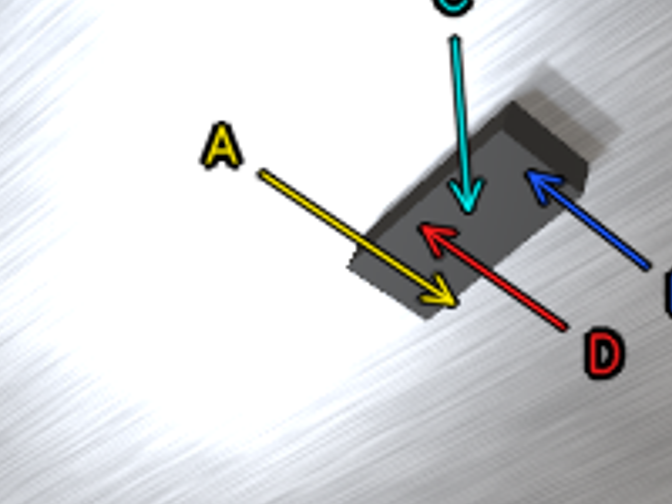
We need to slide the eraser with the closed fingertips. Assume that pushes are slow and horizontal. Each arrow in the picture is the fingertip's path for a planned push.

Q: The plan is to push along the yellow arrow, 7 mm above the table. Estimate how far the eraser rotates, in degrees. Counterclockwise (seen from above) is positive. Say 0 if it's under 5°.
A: 46

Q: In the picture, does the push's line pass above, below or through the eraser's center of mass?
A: Below it

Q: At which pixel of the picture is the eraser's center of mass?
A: [467, 216]

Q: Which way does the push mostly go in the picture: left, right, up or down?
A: right
